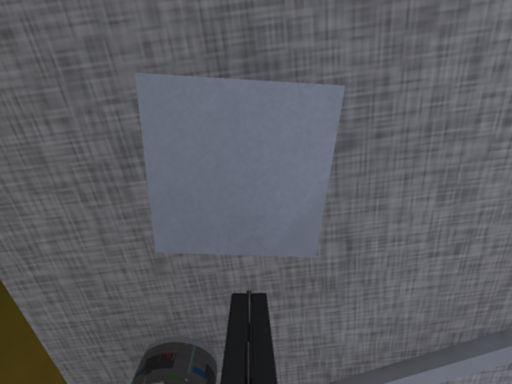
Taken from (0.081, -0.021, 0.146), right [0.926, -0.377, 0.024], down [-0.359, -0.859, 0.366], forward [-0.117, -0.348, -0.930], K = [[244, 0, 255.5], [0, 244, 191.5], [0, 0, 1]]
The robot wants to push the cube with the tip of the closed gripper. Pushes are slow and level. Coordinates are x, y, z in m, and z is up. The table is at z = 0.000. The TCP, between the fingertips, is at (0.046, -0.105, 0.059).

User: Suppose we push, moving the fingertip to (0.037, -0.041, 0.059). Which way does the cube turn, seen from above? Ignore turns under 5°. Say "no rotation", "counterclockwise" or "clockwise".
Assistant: clockwise
